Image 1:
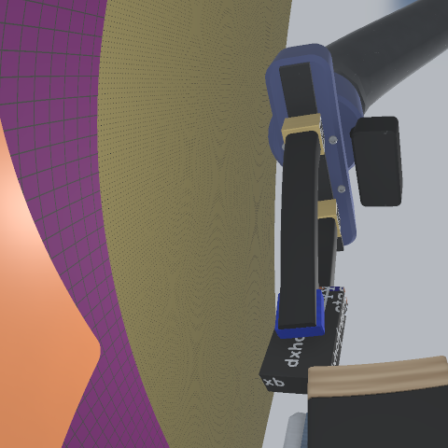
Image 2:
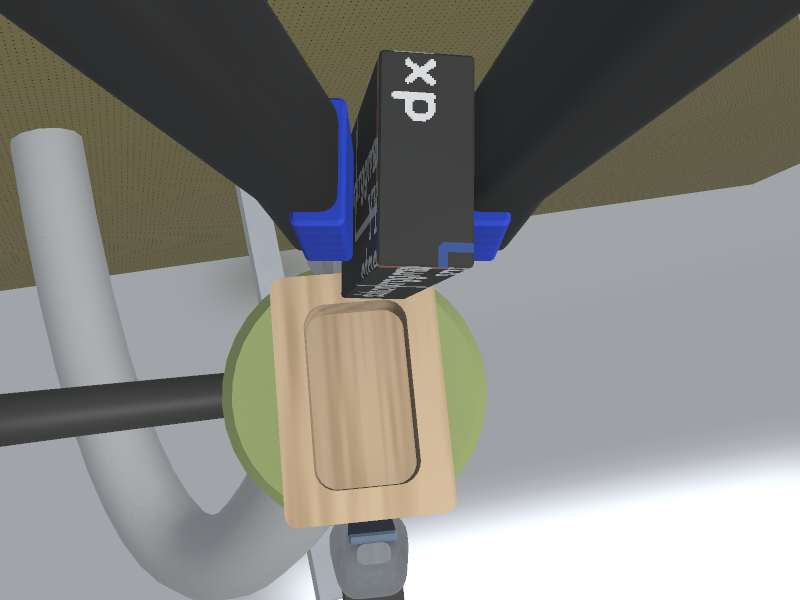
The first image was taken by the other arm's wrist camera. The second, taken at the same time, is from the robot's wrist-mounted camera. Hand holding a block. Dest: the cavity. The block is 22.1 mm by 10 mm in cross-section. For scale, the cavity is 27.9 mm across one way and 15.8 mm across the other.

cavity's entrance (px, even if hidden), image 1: (378, 385)
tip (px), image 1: (296, 385)
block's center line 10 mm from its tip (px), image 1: (302, 361)
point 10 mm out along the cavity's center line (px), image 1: (374, 358)
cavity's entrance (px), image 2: (361, 392)
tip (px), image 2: (374, 226)
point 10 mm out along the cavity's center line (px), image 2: (362, 385)
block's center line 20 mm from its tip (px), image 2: (393, 201)
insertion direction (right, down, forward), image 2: [-0.06, 0.21, 0.98]
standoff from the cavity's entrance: 3.5 mm
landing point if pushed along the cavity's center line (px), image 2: (374, 233)
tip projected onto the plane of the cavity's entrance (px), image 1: (295, 395)
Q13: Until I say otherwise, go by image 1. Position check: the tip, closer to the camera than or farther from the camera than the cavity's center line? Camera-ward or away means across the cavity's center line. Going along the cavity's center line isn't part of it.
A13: farther
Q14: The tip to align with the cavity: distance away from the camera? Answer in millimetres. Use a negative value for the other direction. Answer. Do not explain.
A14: -6.1
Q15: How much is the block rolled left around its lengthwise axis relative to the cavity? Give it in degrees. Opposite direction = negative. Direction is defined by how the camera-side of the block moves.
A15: 5
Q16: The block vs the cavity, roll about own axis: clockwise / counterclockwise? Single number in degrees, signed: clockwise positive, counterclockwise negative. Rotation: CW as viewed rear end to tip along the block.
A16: 5
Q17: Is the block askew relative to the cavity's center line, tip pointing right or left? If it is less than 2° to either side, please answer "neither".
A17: left
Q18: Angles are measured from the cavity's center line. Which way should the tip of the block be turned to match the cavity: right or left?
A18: Right
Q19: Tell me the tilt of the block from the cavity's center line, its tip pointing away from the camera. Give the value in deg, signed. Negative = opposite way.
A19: -4
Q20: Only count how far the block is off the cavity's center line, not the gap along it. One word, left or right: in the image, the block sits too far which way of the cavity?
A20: left
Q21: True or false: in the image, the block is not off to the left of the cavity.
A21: False
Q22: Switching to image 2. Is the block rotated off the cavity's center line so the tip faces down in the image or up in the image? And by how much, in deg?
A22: 8° up
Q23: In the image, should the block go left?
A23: Yes
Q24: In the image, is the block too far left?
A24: No
